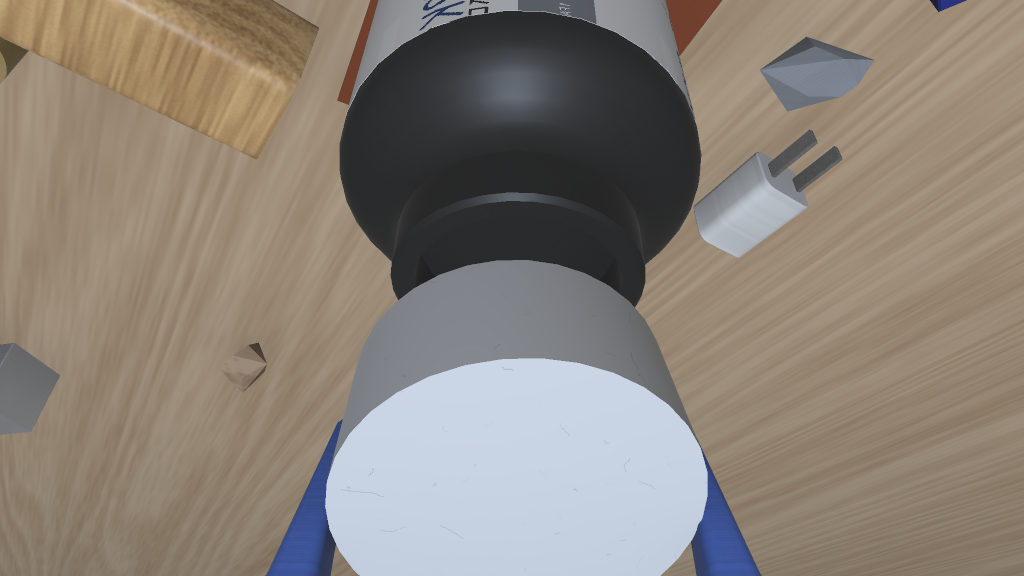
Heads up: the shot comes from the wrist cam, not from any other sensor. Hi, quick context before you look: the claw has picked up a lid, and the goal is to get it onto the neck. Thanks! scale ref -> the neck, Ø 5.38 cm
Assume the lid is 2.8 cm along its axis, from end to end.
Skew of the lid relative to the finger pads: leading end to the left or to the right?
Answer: Left
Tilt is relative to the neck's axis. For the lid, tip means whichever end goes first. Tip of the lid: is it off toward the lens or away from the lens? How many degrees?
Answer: Away from the lens, 21°
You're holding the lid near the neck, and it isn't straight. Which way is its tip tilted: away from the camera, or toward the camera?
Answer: away
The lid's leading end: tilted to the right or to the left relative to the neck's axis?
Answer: Left
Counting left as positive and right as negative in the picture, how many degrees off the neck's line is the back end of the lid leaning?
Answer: -3°
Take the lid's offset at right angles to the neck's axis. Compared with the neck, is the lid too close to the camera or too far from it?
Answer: Too far
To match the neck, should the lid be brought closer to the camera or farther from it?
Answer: Closer
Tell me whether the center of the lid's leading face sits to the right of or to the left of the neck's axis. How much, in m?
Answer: Left, 0.0010 m
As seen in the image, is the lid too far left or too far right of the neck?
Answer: Too far left
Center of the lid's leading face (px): [510, 394]
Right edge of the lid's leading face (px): [661, 391]
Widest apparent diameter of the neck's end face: 245 px
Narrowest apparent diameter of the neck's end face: 155 px
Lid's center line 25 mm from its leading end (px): [517, 496]
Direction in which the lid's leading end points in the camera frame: [-0.05, -0.50, 0.86]
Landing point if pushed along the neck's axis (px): [512, 293]
